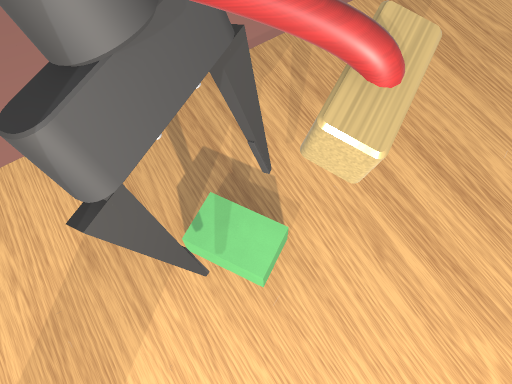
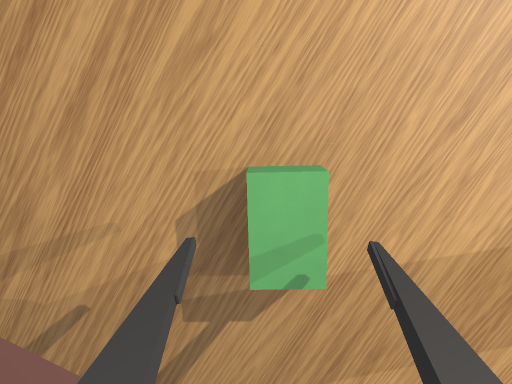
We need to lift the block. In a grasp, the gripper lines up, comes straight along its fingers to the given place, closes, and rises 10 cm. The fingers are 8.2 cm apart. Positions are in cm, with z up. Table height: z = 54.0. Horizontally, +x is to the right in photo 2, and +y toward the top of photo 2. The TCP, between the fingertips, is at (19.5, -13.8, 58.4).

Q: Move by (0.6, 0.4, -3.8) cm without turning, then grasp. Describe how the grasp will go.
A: It's held firmly, and lifts cleanly.

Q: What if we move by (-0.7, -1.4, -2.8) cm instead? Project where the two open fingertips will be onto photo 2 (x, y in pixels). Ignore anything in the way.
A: (195, 246) and (337, 249)

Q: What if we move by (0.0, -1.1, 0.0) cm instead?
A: (196, 262) and (366, 266)
